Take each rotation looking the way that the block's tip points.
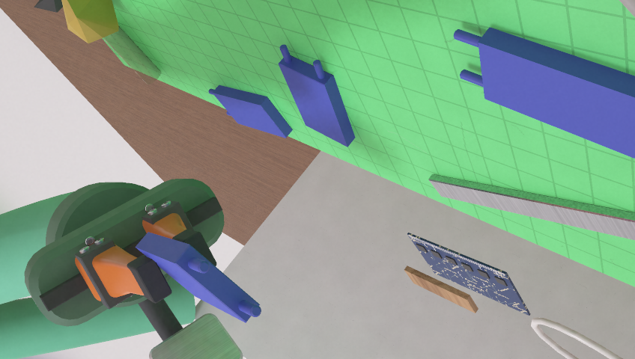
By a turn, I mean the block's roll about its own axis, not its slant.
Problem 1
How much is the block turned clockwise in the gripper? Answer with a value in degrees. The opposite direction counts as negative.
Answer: 20.6
